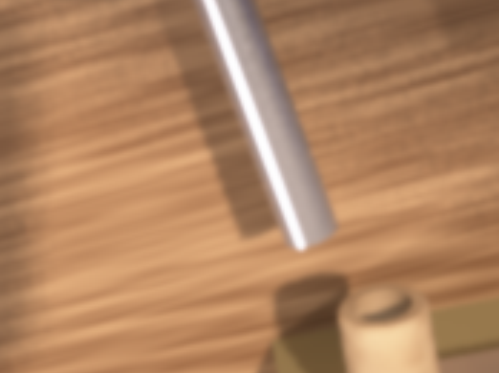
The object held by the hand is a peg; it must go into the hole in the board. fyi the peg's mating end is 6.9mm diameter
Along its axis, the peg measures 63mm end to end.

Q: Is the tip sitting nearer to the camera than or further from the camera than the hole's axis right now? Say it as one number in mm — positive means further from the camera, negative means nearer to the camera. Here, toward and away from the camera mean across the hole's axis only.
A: 6.5
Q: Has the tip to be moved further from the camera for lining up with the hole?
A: No
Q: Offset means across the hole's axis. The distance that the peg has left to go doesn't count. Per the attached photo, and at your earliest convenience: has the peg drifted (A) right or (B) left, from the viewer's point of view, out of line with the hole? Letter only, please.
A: B
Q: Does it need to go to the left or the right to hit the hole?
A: right
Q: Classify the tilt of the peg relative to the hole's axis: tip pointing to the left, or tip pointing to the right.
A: Right
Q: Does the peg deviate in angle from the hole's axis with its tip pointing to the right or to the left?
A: Right
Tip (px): (311,233)
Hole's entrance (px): (382,305)
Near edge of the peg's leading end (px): (312,245)
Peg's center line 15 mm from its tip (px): (269,121)
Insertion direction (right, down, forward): [0.18, 0.97, 0.18]
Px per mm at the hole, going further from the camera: 4.3
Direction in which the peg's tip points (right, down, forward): [0.35, 0.93, 0.14]
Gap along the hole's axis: 7.2 mm
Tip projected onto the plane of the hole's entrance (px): (321,287)
